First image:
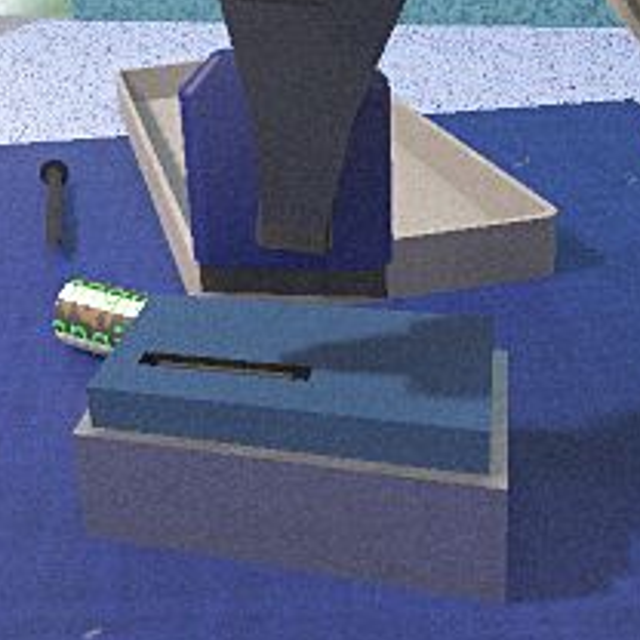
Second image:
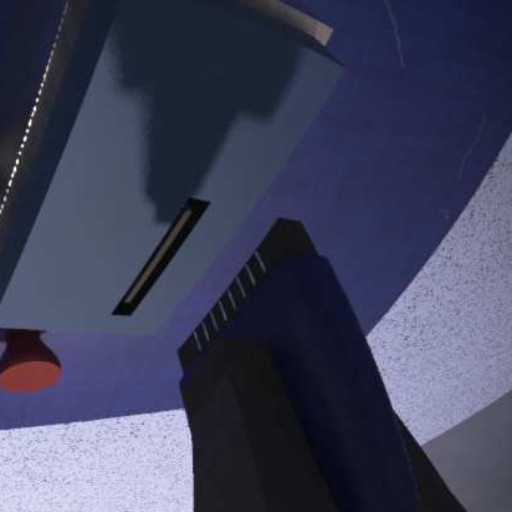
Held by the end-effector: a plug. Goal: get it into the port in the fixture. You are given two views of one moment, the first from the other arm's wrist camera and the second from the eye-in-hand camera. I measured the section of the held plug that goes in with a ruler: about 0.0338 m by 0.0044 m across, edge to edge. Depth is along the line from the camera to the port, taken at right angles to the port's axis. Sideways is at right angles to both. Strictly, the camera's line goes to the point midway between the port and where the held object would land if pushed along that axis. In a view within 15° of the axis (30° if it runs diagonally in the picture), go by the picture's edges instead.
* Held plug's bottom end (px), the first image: [293, 290]
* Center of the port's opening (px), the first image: [223, 365]
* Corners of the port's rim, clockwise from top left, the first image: [145, 351], [313, 367], [308, 381], [136, 364]
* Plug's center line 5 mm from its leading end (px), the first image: [291, 265]
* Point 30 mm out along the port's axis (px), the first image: [212, 224]
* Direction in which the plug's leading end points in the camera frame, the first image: [0.10, 0.94, 0.31]
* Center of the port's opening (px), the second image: [157, 263]
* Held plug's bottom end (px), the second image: [233, 293]
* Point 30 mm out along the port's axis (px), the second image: [204, 408]
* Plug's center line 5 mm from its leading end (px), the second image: [244, 320]
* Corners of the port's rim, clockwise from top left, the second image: [188, 197], [211, 201], [130, 316], [110, 314]
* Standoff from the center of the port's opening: 17.7 mm
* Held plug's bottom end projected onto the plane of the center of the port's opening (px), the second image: [195, 209]
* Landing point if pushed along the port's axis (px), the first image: [297, 374]
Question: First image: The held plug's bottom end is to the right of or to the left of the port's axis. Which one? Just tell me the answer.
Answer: Right
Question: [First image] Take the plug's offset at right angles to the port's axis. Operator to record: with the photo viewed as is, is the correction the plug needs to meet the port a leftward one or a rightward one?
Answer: Leftward
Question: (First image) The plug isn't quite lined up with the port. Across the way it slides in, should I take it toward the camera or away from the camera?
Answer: away
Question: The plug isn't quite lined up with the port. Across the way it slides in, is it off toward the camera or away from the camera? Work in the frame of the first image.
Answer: toward
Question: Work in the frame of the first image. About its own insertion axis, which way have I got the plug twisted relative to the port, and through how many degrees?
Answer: Counterclockwise, through 4 degrees.
